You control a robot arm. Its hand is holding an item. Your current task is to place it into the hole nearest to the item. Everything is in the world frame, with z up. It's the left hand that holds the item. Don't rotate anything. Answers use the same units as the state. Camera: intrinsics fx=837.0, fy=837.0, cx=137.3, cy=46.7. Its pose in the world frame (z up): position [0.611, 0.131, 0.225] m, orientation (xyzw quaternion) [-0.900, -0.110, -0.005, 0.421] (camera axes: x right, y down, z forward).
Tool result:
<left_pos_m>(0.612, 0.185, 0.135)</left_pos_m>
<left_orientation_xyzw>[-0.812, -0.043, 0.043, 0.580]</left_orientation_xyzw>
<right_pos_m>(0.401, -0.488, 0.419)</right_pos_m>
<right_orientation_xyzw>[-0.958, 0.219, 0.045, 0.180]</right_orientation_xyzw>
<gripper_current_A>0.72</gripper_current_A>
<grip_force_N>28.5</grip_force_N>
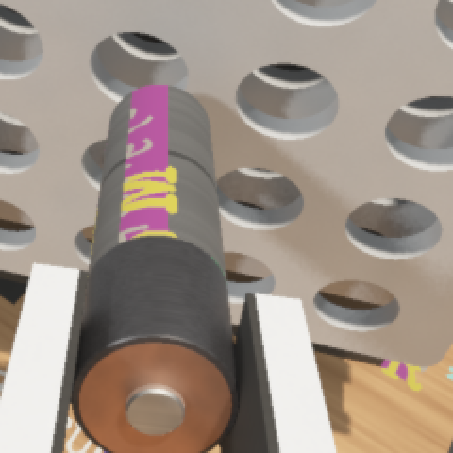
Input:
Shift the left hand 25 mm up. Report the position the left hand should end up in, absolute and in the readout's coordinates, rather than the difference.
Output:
(0.612, 0.185, 0.160)
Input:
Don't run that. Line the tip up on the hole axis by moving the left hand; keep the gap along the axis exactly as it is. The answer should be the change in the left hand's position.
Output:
(-0.006, 0.000, 0.003)
